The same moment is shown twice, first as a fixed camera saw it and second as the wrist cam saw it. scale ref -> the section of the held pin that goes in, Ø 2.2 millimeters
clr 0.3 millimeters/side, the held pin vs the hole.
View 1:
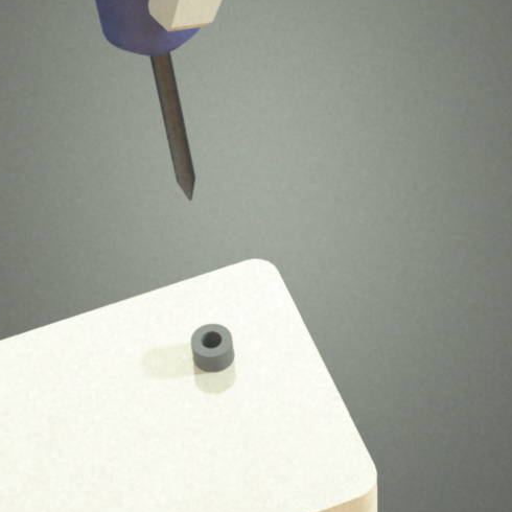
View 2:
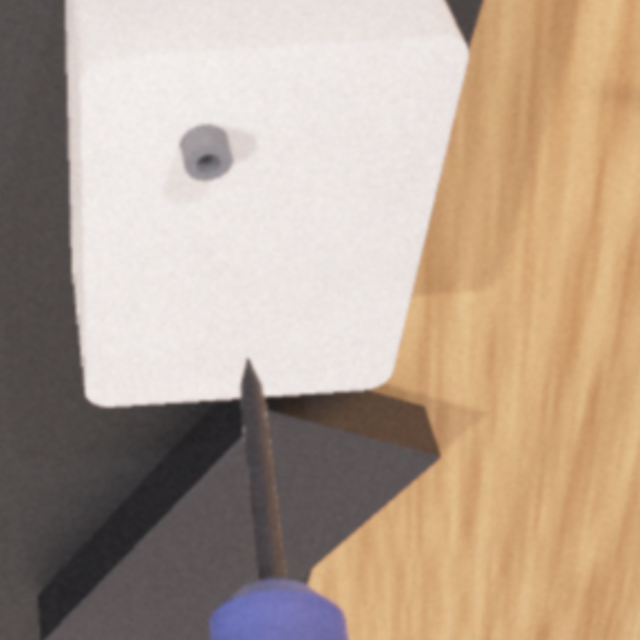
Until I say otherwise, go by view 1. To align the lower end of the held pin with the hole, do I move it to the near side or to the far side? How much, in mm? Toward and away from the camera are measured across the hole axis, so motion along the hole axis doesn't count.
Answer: 0 mm

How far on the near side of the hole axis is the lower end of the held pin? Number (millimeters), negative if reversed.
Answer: 0
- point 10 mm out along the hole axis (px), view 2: (223, 230)
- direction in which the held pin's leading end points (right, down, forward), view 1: [0.07, 0.66, 0.75]
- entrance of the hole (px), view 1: (211, 339)

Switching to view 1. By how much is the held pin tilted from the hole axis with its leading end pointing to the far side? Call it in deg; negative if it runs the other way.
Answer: -4
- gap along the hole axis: 26 mm
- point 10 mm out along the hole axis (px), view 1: (204, 291)
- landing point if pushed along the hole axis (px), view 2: (204, 163)
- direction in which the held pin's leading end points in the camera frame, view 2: [0.04, -0.71, 0.70]
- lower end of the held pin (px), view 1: (190, 199)

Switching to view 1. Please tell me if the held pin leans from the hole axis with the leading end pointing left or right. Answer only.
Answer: right

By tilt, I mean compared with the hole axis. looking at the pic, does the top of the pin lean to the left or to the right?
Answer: left
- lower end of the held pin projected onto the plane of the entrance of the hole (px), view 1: (210, 337)
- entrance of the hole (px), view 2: (208, 163)
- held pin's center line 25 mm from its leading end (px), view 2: (276, 610)
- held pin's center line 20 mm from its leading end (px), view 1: (162, 65)
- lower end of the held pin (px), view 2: (247, 357)

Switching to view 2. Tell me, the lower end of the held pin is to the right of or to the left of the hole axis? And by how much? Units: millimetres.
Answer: 0 mm
